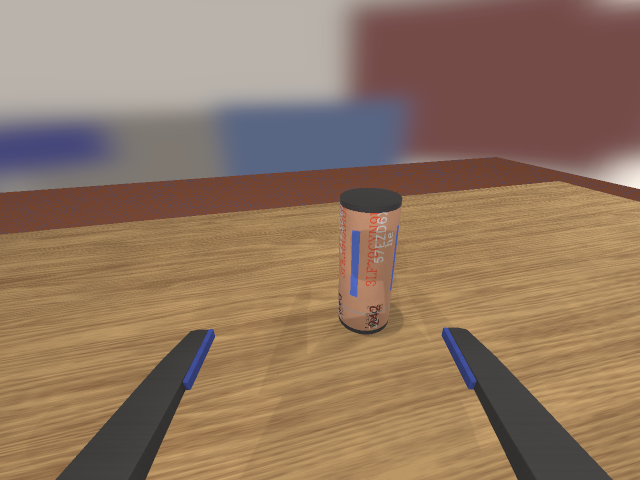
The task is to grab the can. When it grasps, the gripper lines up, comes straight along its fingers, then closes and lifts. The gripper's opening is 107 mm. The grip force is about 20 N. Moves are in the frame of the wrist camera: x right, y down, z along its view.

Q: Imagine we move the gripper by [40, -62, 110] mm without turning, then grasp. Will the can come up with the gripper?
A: Yes
